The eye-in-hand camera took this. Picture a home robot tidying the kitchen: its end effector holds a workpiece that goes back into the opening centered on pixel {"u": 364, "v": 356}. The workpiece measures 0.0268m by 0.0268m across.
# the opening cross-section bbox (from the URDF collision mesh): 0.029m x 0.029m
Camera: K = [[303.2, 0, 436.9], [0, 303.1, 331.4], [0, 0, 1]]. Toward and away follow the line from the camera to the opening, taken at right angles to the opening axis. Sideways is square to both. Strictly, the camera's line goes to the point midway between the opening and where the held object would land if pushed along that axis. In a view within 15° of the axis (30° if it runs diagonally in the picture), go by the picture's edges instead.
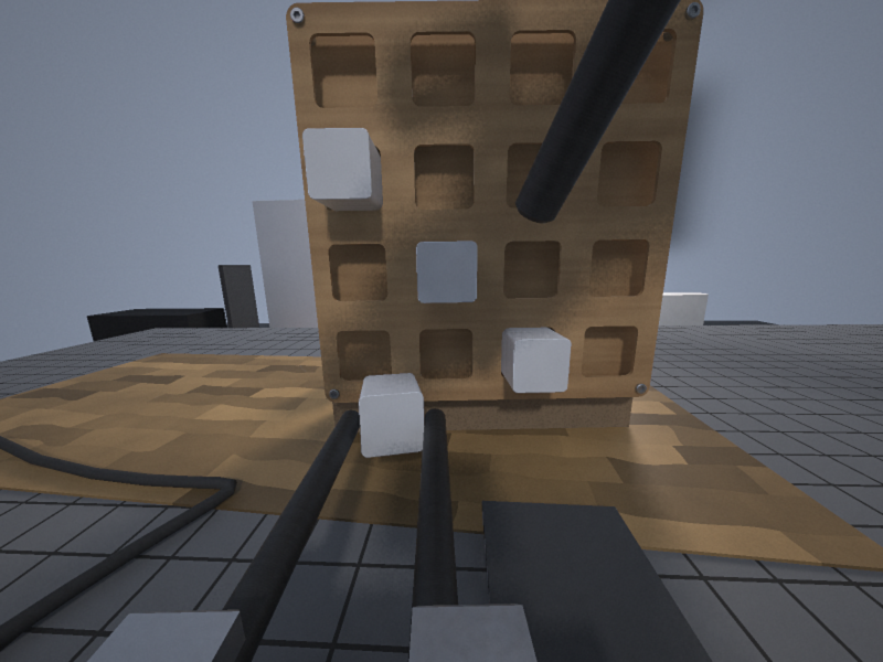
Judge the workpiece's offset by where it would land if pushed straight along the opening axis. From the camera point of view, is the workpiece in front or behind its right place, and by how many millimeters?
Behind, 12 mm
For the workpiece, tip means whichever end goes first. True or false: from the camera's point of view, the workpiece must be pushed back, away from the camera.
False
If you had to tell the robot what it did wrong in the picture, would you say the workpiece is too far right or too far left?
I'd say it's too far right.
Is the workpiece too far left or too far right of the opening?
right
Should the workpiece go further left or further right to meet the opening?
left
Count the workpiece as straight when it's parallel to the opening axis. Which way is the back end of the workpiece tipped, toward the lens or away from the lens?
Toward the lens
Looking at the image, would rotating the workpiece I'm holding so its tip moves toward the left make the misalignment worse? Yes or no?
Yes
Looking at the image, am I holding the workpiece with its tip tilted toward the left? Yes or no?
Yes
